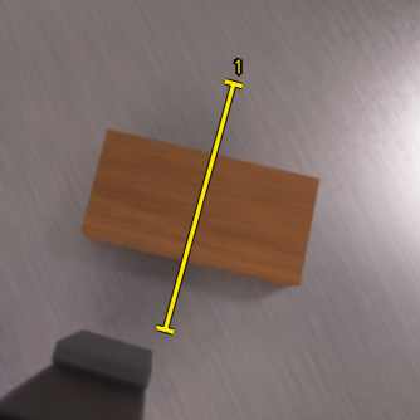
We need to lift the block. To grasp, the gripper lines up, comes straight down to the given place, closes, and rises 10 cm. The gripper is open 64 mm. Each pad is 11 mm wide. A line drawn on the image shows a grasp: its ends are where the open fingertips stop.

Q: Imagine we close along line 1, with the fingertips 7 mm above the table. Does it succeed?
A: Yes.
